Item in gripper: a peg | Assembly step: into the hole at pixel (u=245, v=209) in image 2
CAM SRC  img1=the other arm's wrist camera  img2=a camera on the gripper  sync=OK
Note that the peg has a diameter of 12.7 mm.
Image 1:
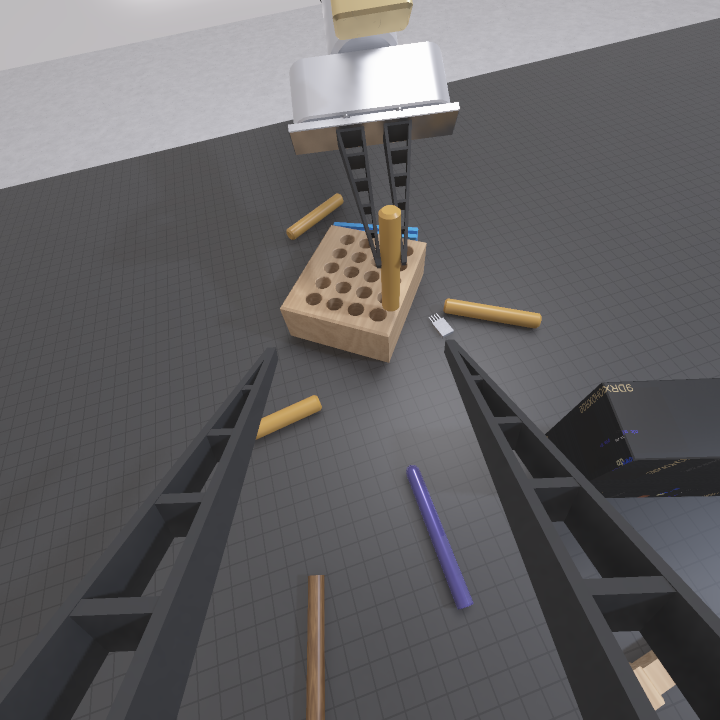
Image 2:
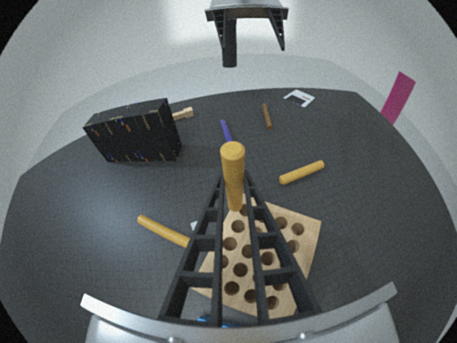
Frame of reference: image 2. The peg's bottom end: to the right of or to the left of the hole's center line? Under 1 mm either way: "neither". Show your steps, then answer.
Tip at [235, 206], hole at [245, 209]
Gap along the axis ≈ 7.9 mm
Pushed straight in, it lands at [235, 209]
Its miss has a component of 10.3 px to the left
Scale that way ≈ 1.04 px/mm
Offset = 10.3 / 1.04 = 9.9 mm
Answer: left
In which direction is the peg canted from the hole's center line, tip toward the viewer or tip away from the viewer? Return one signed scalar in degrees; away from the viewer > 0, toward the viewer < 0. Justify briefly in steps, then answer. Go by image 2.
Tip at [235, 206]
50 mm back along its center line: [233, 177]
If it were straight, that would be at [233, 173]
The difference has a component of 3.3 px toward the viewer
At about 1.26 px/mm, that's 3.3 / 1.26 = 2.6 mm
Its back end leans asin(2.6 / 50) = 3° that way, so its tip points away from the viewer
Answer: +3
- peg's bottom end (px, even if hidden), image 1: [390, 306]
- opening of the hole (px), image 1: [377, 314]
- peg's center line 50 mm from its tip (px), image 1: [390, 251]
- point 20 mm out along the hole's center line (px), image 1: [376, 296]
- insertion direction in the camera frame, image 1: [0.08, 0.52, 0.85]
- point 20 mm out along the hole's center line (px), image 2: [246, 200]
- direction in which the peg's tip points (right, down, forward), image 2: [0.03, 0.52, 0.85]
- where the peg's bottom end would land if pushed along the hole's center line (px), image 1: [390, 313]
